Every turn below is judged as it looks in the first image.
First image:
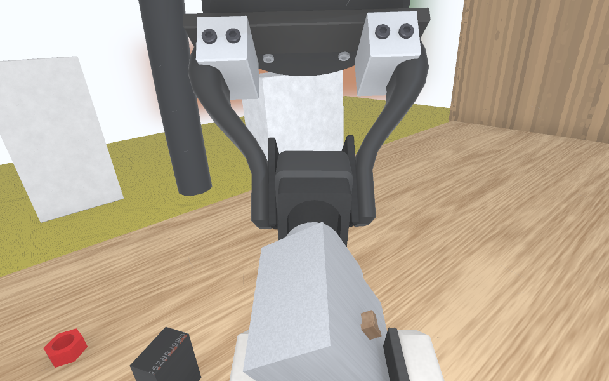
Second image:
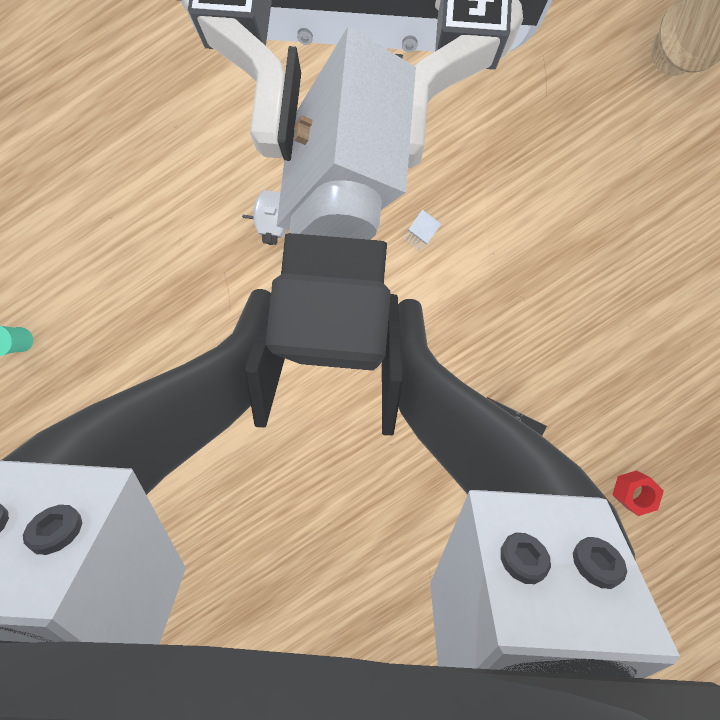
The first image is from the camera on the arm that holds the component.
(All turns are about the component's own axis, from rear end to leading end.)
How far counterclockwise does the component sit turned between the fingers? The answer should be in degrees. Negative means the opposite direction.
30
